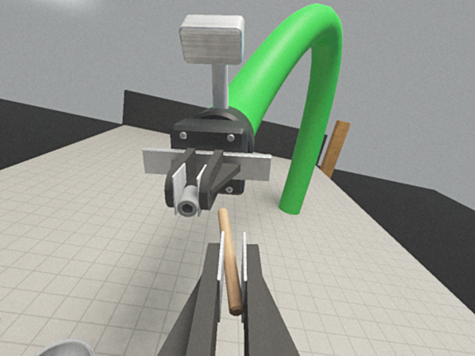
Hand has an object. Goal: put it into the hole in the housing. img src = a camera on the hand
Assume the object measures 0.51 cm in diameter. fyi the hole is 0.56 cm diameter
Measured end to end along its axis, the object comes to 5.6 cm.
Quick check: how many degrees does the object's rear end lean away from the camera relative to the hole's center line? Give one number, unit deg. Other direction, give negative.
4

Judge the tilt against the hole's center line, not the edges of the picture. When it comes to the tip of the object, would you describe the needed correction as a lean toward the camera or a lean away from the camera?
Away

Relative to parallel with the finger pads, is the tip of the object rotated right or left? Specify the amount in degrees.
Left, 8 degrees

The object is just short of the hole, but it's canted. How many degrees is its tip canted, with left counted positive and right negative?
+6°

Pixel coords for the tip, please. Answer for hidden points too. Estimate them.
(222, 211)

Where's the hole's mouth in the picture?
(187, 208)

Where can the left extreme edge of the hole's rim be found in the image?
(181, 208)

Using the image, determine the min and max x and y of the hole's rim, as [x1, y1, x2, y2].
[181, 204, 192, 213]

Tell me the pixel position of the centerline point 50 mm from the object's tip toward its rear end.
(234, 297)

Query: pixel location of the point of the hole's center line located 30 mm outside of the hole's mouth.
(176, 246)

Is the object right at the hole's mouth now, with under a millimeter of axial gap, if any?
Yes

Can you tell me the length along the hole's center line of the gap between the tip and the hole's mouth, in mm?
0.4 mm

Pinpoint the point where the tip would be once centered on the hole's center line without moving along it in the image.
(187, 209)

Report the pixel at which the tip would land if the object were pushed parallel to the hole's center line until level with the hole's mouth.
(222, 211)
